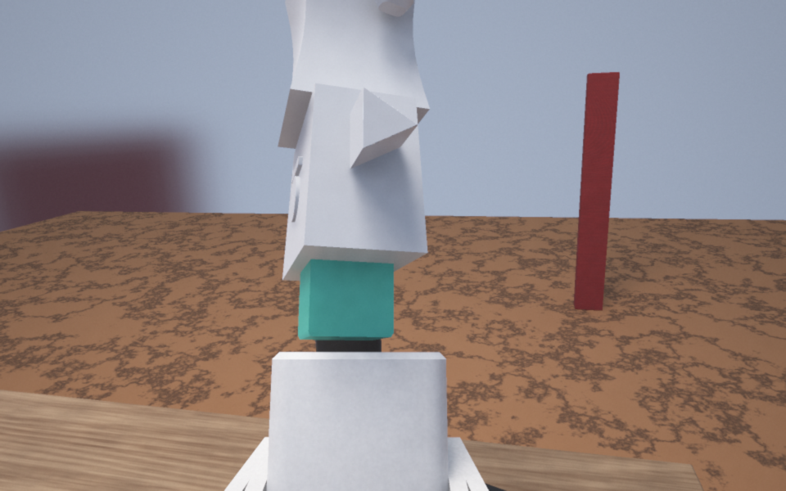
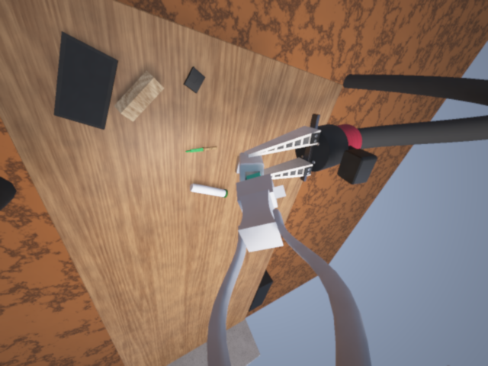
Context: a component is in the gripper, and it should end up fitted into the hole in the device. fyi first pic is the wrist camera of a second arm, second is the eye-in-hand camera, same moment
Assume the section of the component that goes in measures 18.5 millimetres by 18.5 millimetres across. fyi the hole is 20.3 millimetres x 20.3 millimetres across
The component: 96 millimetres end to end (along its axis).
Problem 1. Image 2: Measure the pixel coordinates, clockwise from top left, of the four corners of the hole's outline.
[245, 171], [259, 171], [259, 183], [245, 184]

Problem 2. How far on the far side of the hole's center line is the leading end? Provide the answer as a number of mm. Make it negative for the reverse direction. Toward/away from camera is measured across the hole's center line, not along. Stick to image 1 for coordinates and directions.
-3

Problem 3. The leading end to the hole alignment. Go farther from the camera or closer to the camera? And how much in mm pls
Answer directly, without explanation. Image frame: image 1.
Farther, 3 mm

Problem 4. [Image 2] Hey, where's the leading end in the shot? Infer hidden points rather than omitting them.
[254, 179]

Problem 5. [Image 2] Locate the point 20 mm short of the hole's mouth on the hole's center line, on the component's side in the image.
[253, 185]

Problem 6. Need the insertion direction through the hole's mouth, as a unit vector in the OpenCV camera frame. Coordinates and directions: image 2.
[0.00, -0.53, 0.84]

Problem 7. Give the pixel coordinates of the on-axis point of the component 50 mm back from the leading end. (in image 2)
[257, 203]

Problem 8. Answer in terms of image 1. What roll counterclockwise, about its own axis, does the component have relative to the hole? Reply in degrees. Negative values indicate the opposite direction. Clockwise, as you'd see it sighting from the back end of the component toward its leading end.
17

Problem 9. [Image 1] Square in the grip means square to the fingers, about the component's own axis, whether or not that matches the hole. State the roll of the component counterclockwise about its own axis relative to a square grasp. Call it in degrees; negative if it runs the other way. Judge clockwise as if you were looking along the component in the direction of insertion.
-15

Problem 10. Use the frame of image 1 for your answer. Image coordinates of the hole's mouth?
[346, 352]

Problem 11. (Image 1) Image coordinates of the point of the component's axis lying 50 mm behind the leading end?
[347, 134]

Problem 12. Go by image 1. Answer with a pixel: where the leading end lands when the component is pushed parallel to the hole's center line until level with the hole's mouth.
[343, 352]

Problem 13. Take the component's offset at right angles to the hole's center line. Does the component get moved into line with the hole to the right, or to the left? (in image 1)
right

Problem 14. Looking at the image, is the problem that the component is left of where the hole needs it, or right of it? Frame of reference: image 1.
It's left of it.

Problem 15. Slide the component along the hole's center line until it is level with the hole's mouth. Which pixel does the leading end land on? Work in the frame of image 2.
[254, 178]

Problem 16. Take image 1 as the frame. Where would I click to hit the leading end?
[343, 338]

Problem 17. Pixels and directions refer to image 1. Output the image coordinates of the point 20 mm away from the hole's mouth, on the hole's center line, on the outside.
[348, 267]

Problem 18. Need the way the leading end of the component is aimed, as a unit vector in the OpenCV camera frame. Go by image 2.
[0.02, -0.54, 0.84]

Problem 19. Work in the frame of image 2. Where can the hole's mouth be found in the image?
[252, 177]
